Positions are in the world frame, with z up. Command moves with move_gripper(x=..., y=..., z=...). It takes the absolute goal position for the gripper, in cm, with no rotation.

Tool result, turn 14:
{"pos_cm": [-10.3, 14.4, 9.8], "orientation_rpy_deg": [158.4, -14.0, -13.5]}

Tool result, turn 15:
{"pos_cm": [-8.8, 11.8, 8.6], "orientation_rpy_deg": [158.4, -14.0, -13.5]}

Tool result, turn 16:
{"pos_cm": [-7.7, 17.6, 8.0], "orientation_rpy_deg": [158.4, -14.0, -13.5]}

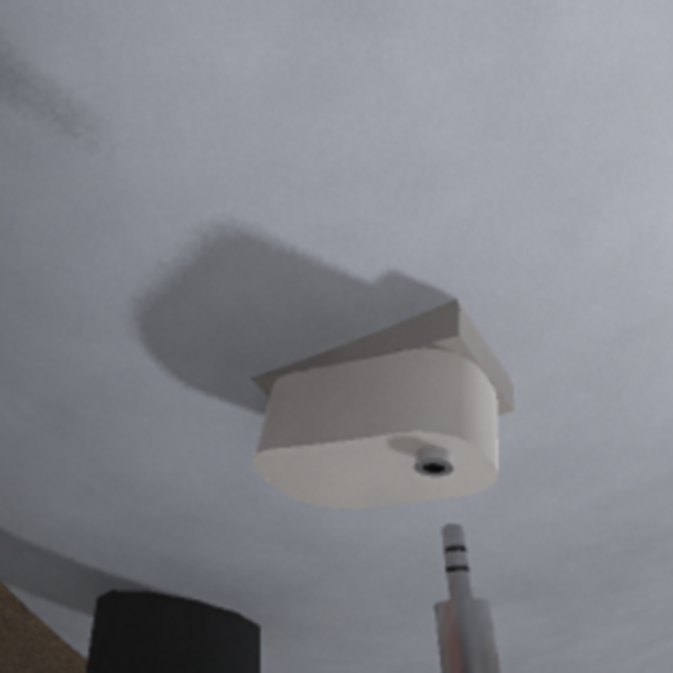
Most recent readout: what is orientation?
[158.4, -14.0, -13.5]

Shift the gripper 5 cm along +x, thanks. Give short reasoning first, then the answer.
Now at [-7.7, 17.6, 8.0]
Move by [5.0, 0.0, 0.0]
x: -7.7 + 5.0 = -2.7
y: 17.6 + 0.0 = 17.6
z: 8.0 + 0.0 = 8.0
Final answer: move_gripper(x=-2.7, y=17.6, z=8.0)

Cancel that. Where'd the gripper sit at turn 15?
[-8.8, 11.8, 8.6]
